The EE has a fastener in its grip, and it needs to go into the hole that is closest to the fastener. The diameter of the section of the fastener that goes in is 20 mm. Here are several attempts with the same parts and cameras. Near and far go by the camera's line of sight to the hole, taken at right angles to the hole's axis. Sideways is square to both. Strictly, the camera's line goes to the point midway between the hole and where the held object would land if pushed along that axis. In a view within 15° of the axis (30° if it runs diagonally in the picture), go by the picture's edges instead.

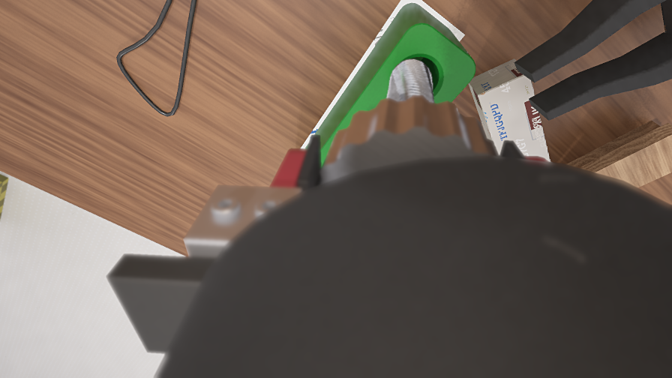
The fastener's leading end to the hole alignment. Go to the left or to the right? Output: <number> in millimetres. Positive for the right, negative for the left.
3.2
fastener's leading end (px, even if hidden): x=410, y=78
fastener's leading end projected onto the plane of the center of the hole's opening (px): x=410, y=78

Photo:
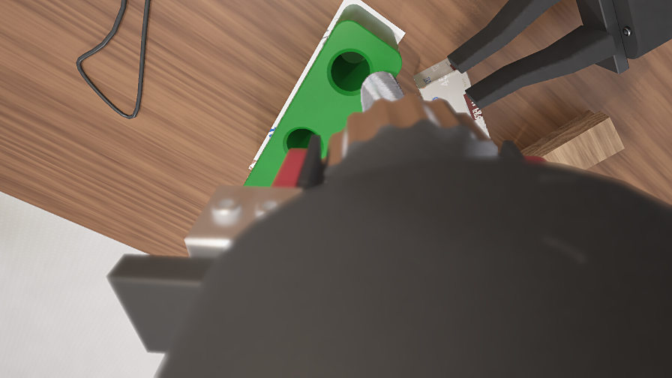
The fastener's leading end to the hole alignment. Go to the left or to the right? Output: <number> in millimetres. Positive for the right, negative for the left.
-15.8
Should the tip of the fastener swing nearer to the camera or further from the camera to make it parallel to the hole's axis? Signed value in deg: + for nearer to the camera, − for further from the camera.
3
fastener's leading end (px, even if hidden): x=379, y=90
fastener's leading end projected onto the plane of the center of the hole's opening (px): x=379, y=83

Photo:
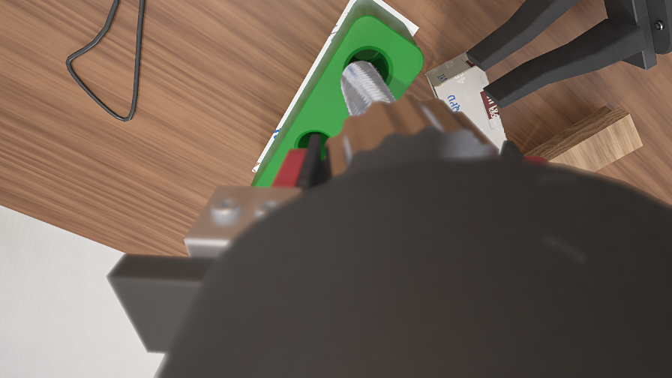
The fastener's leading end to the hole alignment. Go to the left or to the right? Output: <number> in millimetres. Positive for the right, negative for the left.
4.2
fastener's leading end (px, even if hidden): x=359, y=80
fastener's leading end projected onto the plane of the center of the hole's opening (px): x=359, y=79

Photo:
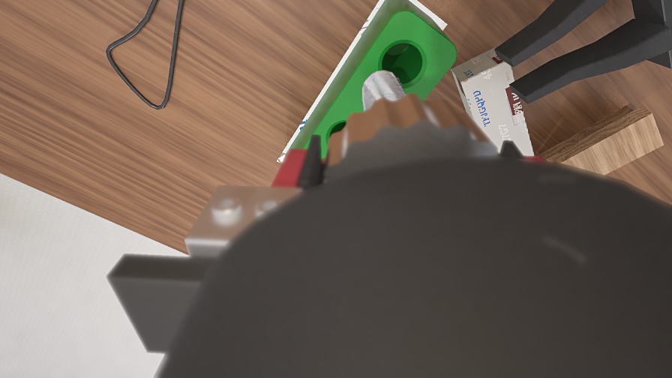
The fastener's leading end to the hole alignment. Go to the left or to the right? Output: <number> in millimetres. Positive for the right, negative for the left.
12.3
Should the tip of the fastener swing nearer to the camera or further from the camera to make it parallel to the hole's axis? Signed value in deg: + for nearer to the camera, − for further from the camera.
3
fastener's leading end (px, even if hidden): x=381, y=89
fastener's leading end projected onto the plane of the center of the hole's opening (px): x=380, y=82

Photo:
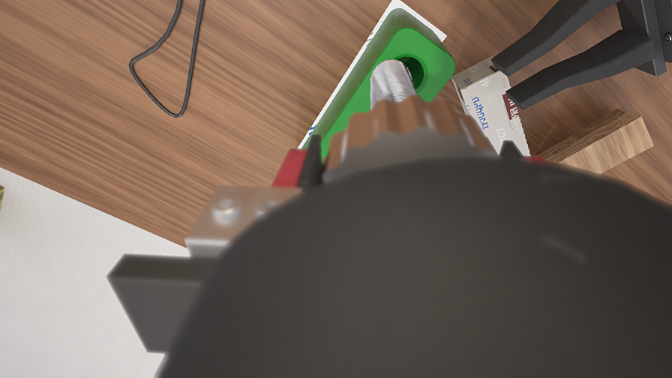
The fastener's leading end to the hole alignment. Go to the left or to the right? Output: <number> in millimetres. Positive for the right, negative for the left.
7.8
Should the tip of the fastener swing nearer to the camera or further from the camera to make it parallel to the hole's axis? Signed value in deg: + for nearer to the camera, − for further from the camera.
0
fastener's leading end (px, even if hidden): x=390, y=78
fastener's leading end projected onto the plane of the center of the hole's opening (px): x=388, y=65

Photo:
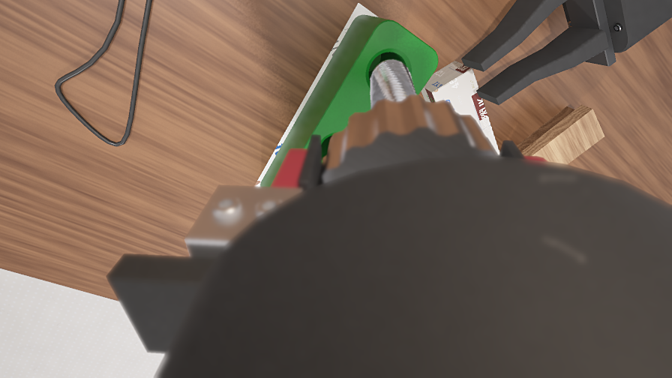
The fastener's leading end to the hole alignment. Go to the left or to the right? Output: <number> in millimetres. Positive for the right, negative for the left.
2.8
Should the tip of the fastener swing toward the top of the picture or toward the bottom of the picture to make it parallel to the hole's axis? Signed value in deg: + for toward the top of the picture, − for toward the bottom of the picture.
-6
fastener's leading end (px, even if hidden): x=390, y=78
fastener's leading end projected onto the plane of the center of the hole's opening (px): x=383, y=73

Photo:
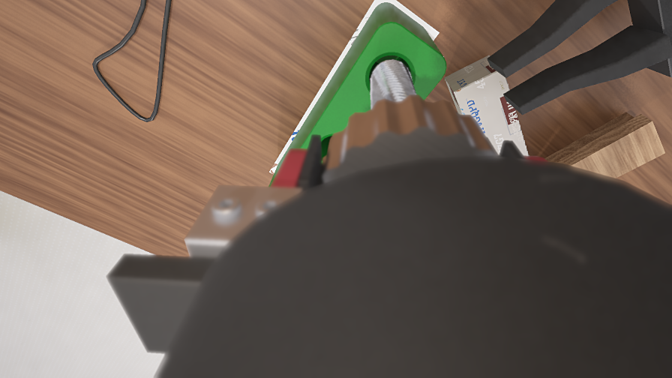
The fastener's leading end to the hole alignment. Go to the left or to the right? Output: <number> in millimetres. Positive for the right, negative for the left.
0.0
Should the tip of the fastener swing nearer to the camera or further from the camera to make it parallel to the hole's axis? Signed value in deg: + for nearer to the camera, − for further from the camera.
0
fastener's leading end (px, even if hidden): x=390, y=78
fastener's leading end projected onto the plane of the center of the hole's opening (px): x=390, y=78

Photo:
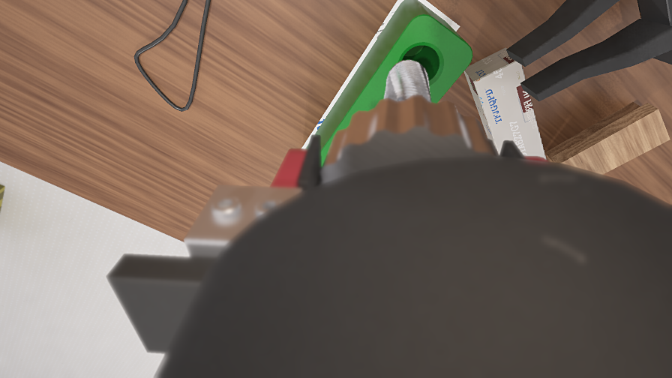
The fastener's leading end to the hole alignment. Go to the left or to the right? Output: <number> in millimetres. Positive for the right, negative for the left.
8.4
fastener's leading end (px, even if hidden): x=407, y=79
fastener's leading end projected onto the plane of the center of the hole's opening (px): x=403, y=66
